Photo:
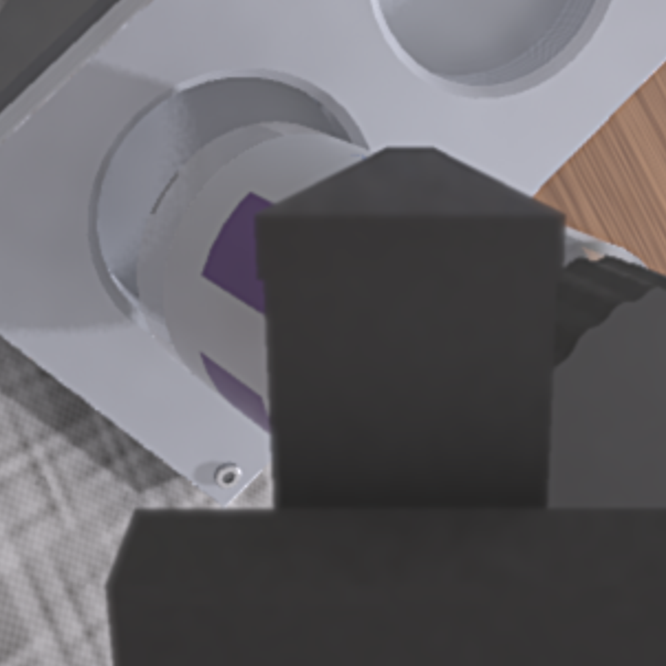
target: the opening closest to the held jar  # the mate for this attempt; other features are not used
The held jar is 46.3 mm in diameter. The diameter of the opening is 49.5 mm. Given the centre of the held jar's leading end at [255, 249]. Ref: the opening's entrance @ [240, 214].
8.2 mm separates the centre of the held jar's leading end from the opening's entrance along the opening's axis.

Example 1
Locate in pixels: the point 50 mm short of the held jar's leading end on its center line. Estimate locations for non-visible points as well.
[436, 351]
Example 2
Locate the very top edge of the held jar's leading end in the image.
[248, 133]
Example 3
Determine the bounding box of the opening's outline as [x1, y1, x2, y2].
[100, 80, 367, 341]
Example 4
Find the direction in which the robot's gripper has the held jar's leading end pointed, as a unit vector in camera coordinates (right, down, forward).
[-0.61, -0.25, 0.75]
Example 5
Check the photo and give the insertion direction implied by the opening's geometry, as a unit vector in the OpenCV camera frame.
[-0.42, -0.30, 0.86]
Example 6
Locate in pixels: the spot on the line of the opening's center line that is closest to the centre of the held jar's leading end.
[253, 229]
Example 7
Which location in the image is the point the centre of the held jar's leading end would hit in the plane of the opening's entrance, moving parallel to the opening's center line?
[241, 233]
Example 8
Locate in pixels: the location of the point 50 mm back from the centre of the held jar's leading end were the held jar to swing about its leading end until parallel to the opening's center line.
[365, 376]
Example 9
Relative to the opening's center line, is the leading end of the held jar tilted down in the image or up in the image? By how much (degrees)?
down, 1°
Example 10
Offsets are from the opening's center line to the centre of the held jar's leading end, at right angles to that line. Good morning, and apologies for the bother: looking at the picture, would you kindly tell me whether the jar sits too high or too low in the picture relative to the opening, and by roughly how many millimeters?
Too low, by 3.8 mm
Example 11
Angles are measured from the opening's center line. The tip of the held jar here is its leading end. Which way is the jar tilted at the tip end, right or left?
Left
